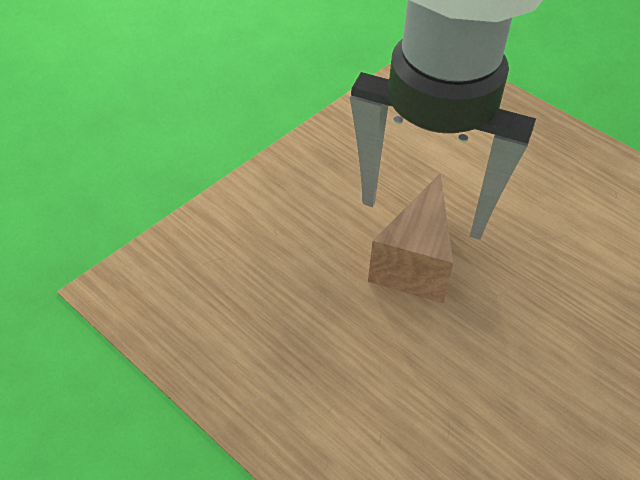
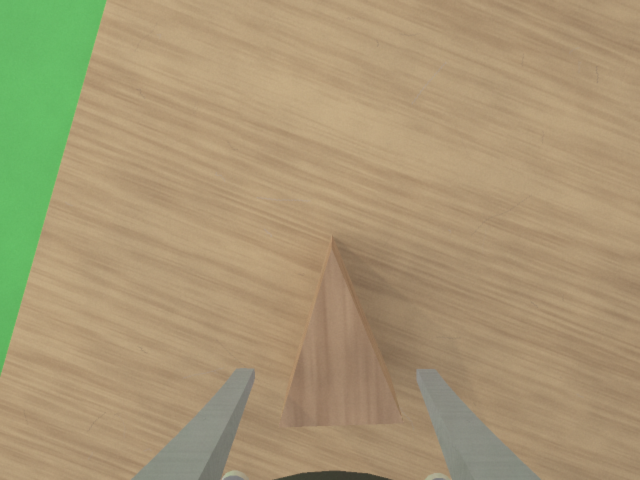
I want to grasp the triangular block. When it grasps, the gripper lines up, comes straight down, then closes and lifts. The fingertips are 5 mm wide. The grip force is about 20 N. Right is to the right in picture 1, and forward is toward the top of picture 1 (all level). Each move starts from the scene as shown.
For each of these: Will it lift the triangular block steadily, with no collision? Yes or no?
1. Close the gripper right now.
No
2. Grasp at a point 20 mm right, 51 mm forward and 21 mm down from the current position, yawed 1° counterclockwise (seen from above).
No
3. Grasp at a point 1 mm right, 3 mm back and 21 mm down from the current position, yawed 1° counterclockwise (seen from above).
Yes
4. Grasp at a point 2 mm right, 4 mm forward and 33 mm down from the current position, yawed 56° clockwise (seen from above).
No
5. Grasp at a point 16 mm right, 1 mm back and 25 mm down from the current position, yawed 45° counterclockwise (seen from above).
No
